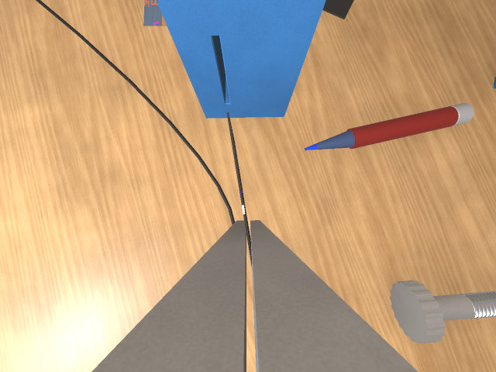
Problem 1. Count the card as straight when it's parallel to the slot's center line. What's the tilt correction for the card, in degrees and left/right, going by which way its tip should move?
8° right
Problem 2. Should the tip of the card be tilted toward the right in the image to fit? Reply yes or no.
yes
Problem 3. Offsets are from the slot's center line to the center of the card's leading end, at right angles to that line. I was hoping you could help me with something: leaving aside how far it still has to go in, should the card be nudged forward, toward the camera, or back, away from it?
forward
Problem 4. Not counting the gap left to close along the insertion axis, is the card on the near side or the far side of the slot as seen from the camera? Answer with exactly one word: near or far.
far
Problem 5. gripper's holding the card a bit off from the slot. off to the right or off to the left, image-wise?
to the right
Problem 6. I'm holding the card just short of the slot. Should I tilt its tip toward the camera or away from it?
Away from the camera.
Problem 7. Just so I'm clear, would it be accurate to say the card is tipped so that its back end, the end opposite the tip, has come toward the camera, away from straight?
No
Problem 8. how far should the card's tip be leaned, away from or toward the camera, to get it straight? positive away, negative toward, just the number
+5°
